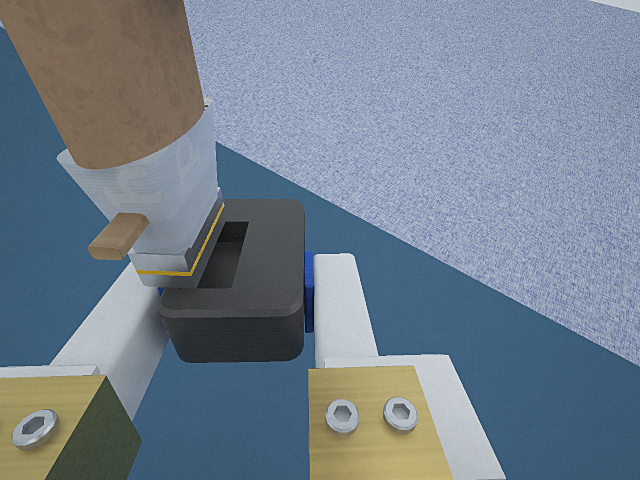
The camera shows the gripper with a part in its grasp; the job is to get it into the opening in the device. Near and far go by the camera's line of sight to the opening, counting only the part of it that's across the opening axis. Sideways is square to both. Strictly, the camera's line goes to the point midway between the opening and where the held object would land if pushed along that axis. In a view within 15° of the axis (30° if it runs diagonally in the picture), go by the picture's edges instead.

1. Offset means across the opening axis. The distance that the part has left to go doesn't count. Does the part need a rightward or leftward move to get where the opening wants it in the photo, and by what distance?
Rightward, 6 mm

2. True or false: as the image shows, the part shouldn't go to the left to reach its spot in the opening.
True

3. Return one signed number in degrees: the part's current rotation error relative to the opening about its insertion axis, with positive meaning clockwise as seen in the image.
4

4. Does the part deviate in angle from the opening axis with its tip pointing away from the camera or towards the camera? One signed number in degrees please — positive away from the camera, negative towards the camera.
3

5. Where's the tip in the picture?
x=191, y=250

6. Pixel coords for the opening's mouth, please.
x=218, y=250

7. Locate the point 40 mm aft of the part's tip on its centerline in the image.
x=129, y=59

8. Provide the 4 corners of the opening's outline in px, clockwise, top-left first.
x=208, y=221, x=249, y=221, x=231, y=288, x=178, y=288

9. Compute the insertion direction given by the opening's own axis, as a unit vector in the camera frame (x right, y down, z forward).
[-0.02, 0.79, 0.61]

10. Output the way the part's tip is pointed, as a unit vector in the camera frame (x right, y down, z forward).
[-0.03, 0.76, 0.65]

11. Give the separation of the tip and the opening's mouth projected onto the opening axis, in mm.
1 mm

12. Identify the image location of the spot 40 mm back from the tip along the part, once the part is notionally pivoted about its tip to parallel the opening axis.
x=134, y=57

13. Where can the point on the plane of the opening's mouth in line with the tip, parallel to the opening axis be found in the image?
x=192, y=252
